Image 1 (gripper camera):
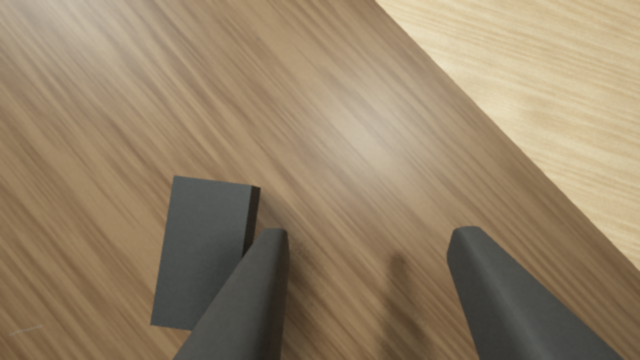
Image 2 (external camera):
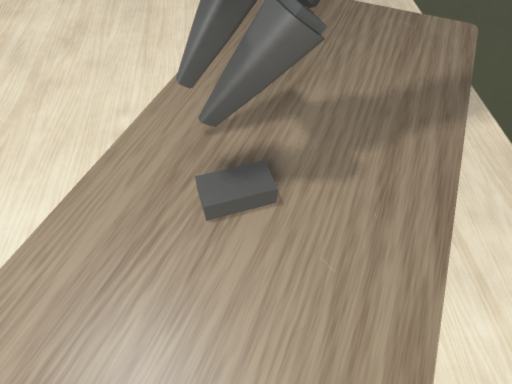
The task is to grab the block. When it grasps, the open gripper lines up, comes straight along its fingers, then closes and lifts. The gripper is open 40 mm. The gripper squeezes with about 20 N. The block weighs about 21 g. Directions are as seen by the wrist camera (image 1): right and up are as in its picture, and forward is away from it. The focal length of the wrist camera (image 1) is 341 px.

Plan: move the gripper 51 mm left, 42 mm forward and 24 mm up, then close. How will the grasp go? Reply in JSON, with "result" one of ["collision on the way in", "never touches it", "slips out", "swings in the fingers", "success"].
{"result": "success"}

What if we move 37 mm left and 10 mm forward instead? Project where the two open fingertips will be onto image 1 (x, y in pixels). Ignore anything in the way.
(160, 237) and (303, 236)

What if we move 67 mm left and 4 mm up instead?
(21, 226) and (179, 225)
